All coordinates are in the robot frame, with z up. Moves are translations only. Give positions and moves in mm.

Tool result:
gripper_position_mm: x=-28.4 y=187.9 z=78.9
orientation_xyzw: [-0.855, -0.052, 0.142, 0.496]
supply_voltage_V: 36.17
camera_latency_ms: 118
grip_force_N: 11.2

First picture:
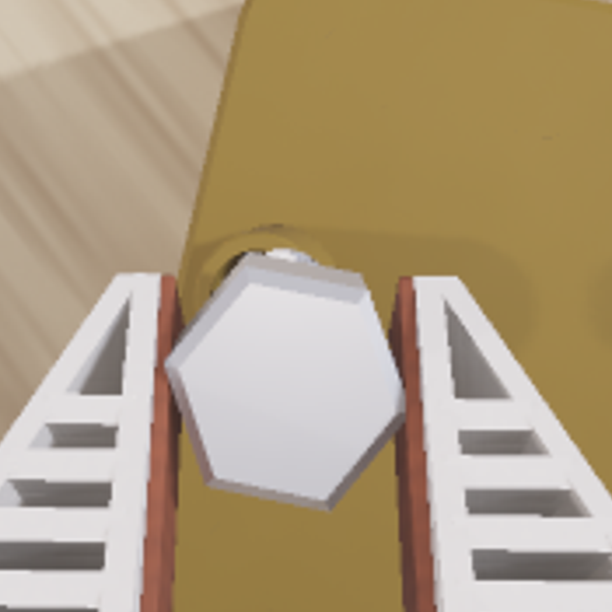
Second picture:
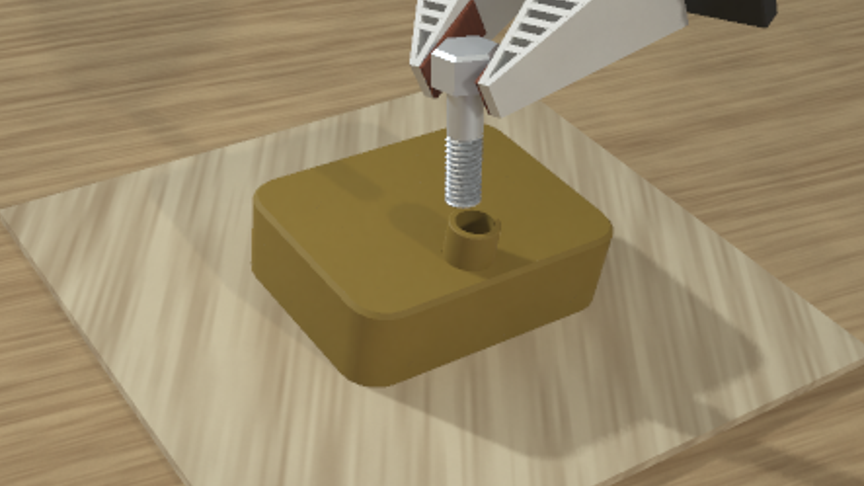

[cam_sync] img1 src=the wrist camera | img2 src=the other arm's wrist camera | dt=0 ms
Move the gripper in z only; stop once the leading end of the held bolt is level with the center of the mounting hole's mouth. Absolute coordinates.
x=-28.4 y=187.9 z=73.5
